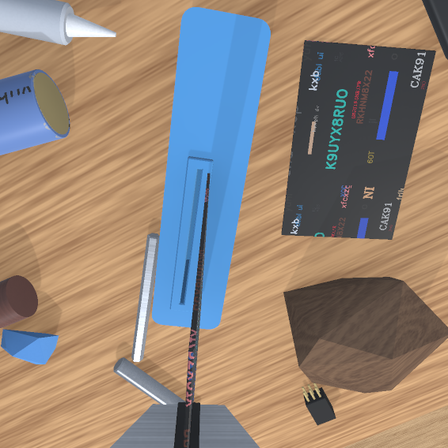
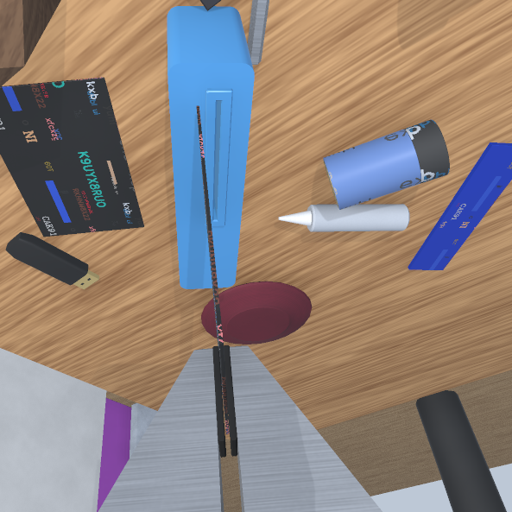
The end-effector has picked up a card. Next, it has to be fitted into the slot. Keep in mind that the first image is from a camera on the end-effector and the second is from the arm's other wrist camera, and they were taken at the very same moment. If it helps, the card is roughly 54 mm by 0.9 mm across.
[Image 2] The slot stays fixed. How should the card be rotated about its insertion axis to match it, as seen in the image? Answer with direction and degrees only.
clockwise 4 degrees

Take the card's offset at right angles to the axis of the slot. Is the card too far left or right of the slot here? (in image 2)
left

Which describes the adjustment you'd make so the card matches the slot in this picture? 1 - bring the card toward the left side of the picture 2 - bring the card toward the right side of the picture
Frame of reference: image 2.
2

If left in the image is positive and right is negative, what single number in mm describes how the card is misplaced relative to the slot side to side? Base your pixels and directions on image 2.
+5.1 mm
